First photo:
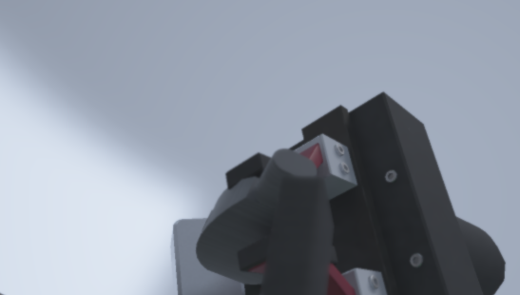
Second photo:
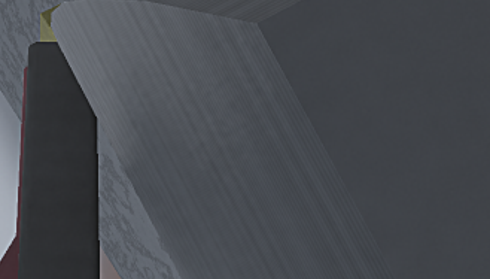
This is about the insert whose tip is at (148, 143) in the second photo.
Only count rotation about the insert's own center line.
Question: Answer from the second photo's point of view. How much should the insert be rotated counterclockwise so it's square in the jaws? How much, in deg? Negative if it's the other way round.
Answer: -29
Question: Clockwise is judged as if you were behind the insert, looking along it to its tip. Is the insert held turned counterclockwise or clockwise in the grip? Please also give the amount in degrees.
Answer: Counterclockwise, 29°
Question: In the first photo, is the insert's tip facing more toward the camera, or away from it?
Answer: Toward
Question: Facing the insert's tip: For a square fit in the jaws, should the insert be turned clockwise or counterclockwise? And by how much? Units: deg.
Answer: Counterclockwise, 29°
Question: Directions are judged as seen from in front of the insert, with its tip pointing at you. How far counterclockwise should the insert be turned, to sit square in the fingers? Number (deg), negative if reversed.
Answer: 29
